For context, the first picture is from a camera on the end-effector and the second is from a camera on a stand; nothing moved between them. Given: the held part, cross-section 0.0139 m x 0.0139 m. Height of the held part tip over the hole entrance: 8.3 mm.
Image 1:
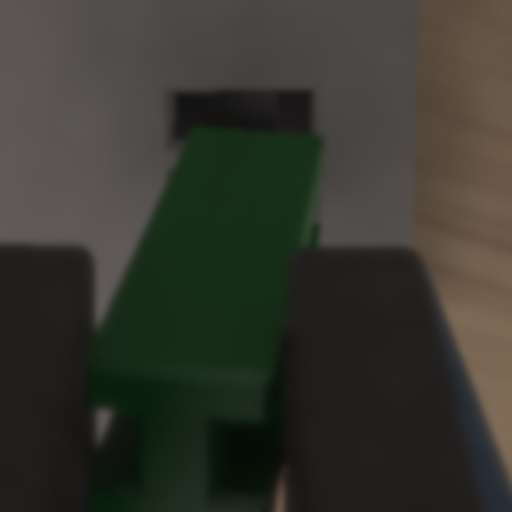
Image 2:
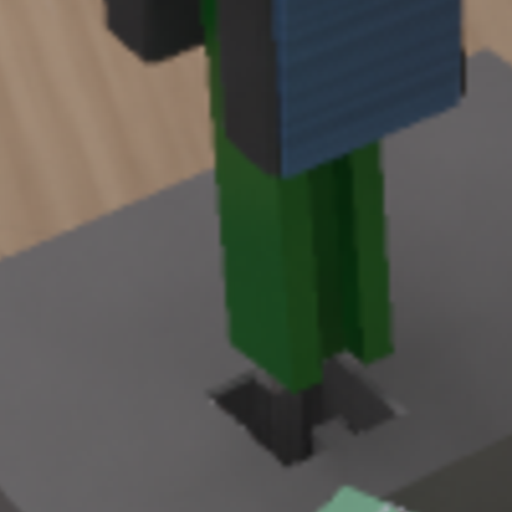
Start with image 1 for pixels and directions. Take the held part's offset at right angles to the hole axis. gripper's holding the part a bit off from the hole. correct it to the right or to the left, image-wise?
to the left
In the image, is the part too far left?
No
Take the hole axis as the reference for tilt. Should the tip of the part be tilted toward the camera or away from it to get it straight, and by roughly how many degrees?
Toward the camera, 4°
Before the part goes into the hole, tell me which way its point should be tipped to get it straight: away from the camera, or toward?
Toward
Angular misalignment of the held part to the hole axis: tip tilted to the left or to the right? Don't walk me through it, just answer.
right
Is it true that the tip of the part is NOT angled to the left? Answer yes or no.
yes
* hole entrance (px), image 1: (242, 158)
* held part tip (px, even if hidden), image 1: (257, 191)
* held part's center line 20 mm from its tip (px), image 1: (230, 278)
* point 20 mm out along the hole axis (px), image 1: (243, 248)
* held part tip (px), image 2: (311, 353)
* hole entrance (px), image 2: (305, 401)
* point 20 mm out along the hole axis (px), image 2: (299, 269)
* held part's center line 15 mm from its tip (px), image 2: (303, 242)
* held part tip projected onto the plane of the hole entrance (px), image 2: (313, 407)
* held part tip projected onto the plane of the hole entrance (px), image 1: (256, 157)
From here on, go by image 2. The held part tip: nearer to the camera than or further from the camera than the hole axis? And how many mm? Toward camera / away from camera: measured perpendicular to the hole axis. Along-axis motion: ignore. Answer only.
nearer, 1.1 mm
